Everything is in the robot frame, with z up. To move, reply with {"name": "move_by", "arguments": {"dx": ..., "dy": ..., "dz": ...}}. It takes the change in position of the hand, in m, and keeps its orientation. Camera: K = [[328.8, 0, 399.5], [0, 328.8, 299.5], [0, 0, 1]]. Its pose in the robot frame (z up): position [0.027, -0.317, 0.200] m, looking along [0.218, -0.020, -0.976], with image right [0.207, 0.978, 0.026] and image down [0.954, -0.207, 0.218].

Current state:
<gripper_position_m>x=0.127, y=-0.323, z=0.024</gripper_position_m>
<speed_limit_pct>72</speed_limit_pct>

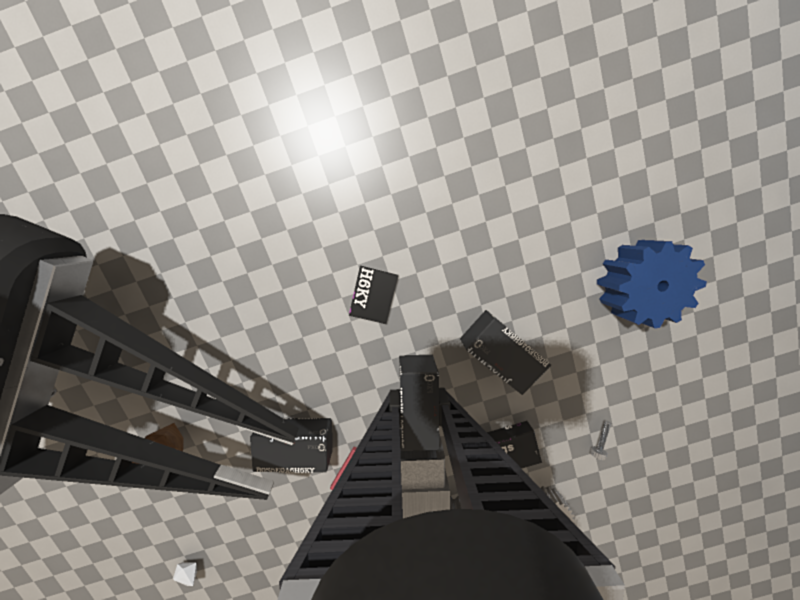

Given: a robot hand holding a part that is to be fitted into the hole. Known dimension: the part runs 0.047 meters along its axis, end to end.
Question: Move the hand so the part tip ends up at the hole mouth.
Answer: {"name": "move_by", "arguments": {"dx": 0.004, "dy": -0.001, "dz": -0.001}}

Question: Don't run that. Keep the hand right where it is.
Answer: {"name": "move_by", "arguments": {"dx": 0.000, "dy": 0.000, "dz": 0.000}}
